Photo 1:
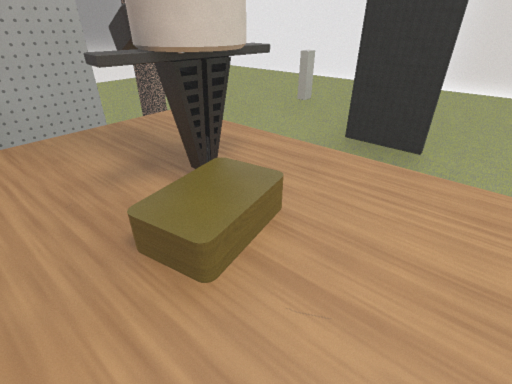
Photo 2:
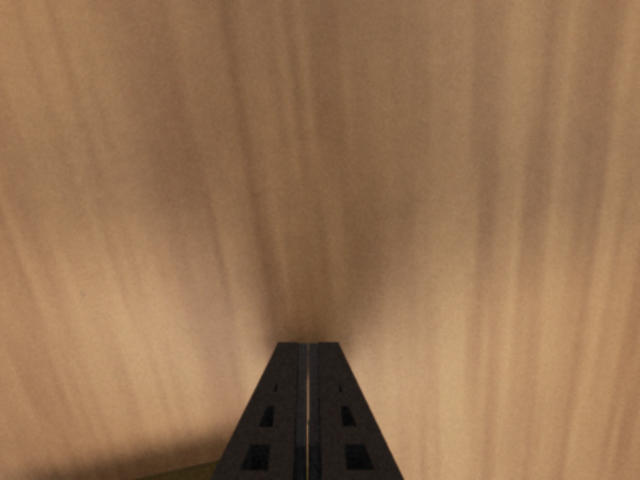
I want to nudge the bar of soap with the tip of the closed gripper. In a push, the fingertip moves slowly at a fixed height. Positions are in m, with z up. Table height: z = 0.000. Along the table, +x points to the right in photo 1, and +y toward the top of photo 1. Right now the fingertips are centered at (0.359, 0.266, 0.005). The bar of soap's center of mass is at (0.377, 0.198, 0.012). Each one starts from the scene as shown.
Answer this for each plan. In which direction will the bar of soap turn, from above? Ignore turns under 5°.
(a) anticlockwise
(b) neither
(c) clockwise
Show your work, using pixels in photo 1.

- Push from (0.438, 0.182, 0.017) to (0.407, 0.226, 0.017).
Center of mass: (215, 207)
Path: (330, 216) to (267, 177)
Looking along the push, its line passes 0.041 m right of the center of mass.
Pushing on the right turns it counterclockwise.
Answer: a

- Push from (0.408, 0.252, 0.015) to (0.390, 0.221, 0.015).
Center of mass: (215, 207)
Path: (266, 163) to (239, 184)
The line of the push goes through the center of mass.
That leaves almost no lever to turn it.
Answer: b
